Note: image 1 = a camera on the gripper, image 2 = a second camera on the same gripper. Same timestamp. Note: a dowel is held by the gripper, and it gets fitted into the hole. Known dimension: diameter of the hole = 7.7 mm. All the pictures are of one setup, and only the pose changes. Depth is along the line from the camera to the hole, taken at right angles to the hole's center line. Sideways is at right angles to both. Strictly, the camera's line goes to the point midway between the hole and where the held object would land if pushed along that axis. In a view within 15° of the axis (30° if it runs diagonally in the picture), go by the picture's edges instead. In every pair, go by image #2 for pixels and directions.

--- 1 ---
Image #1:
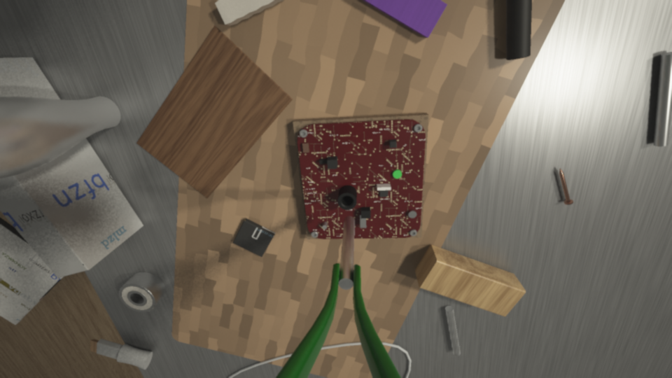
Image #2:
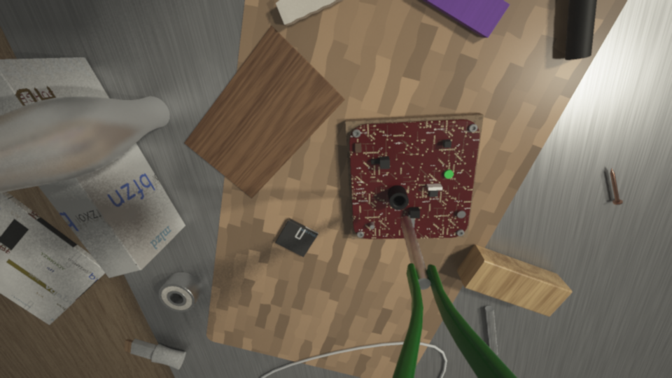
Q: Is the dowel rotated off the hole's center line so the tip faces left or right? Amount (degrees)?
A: 0 degrees
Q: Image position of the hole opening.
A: [399, 201]

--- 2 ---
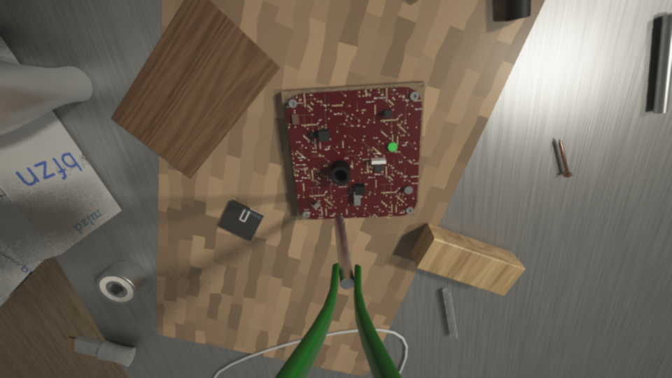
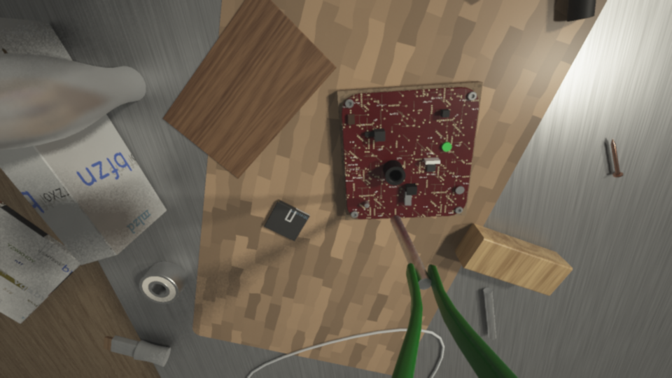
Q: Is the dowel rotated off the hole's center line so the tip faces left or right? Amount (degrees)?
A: Left, 5 degrees
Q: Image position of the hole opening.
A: [395, 176]

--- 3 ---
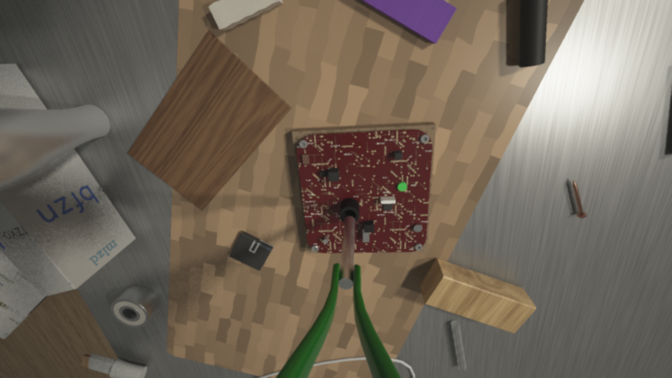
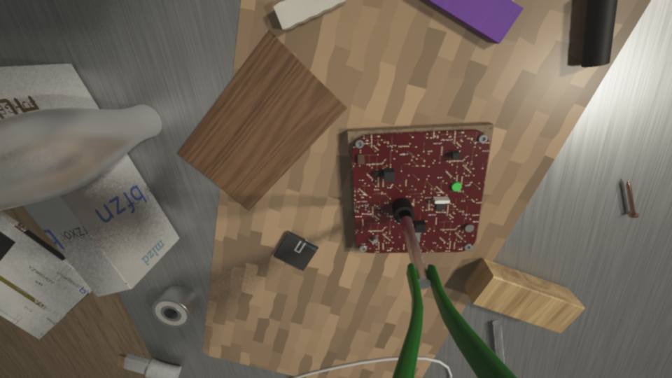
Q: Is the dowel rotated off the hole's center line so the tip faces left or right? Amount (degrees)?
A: 0 degrees
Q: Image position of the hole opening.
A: [404, 215]
